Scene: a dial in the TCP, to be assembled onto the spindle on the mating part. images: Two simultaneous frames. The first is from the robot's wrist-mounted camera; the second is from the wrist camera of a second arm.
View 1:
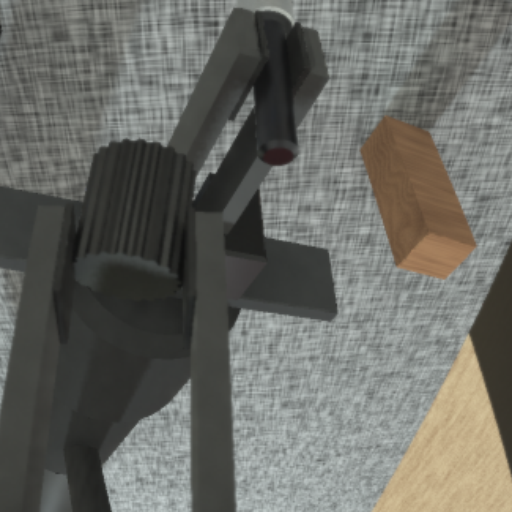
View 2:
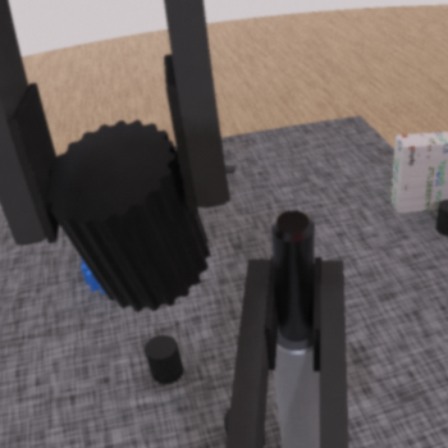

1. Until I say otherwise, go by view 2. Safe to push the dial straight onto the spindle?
No. Tilt the dial's tail end 6 deg right and 4 deg away from the camera, pivoting on its leading end. Move the dial 25 mm right and 5 mm away from the camera. Then slide it straight on.
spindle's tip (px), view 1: [278, 157]
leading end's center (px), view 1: [144, 169]
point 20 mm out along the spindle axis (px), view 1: [285, 250]
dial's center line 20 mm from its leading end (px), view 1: [127, 265]
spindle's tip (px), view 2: [292, 221]
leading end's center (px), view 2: [153, 260]
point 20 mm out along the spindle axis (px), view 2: [290, 131]
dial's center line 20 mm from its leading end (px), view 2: [112, 179]
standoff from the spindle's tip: 1 mm
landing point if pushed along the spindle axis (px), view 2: [155, 265]
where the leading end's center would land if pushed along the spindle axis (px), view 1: [144, 163]
